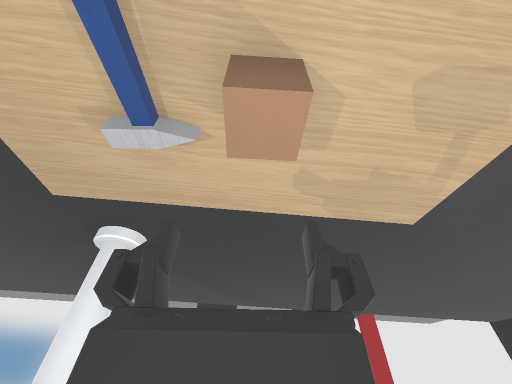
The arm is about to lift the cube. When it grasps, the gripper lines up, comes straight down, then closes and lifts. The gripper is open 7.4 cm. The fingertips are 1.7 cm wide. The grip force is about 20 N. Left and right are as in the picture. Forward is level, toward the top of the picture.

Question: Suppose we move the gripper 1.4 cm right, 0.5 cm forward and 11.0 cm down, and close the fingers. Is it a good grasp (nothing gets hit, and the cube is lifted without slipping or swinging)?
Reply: Yes

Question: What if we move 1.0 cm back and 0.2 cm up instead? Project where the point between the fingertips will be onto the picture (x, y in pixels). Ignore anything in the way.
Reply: [241, 240]

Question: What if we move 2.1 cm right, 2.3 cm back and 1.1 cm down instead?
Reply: [273, 232]
